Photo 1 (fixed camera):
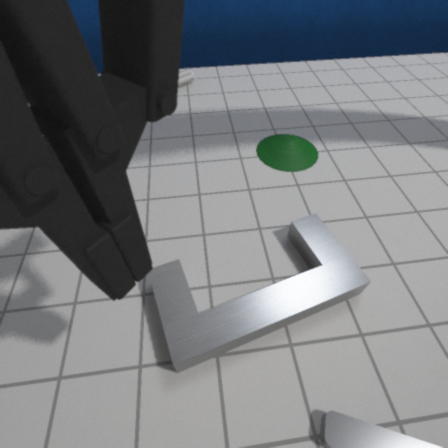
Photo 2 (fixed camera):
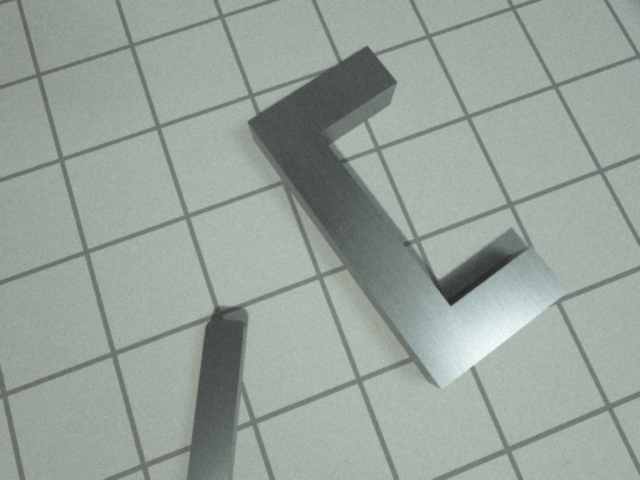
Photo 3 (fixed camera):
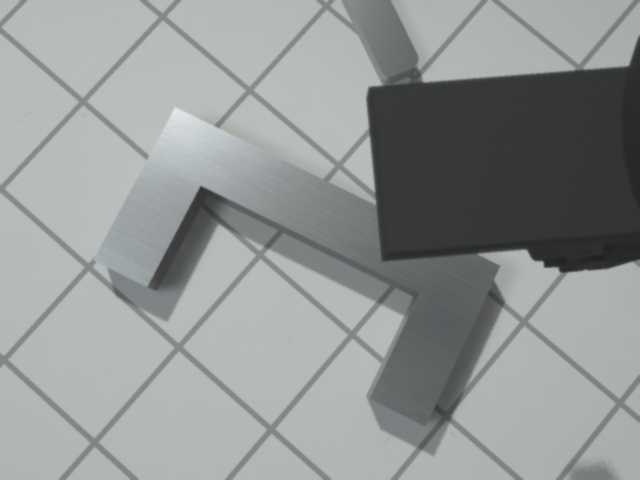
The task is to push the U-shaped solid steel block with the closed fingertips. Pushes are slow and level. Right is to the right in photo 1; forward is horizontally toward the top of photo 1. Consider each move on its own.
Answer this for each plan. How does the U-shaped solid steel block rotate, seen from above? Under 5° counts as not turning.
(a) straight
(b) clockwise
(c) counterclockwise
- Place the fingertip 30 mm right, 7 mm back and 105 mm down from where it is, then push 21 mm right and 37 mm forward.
b
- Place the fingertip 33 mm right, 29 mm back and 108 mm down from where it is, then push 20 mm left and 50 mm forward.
b
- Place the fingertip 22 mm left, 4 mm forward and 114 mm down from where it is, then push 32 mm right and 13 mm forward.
a
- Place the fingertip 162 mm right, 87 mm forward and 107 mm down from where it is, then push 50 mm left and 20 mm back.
a
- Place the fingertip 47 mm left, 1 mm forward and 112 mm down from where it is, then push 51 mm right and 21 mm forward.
a
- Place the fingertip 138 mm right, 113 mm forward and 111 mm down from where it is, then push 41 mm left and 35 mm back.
a
